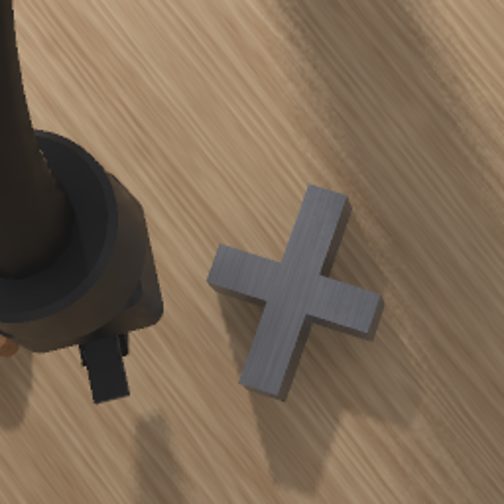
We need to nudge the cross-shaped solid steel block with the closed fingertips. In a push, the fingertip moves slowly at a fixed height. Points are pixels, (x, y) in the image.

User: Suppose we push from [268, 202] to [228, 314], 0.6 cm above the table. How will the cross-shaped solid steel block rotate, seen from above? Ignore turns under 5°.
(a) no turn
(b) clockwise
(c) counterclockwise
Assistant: c

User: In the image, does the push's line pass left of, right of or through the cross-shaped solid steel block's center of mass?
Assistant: Left of it

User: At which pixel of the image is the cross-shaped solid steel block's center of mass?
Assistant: [297, 293]

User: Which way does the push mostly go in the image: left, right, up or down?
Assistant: down
